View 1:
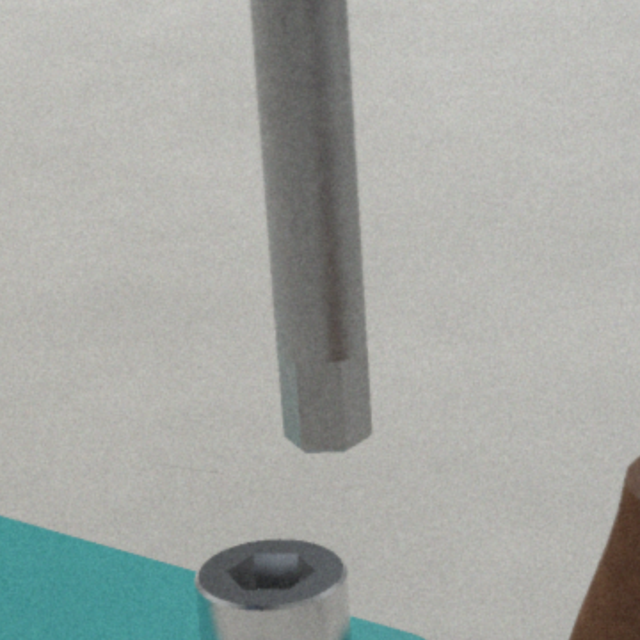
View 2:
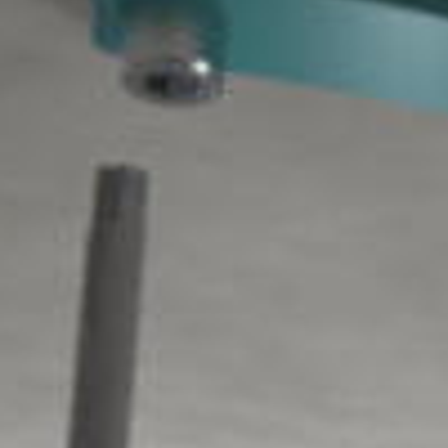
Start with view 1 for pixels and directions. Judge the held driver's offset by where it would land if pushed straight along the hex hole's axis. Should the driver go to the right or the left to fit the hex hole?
It should go to the left.
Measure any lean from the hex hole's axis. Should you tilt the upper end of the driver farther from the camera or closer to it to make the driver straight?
closer
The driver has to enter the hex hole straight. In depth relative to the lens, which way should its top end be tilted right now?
Toward the lens
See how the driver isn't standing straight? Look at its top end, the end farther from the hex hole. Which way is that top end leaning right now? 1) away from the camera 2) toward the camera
1
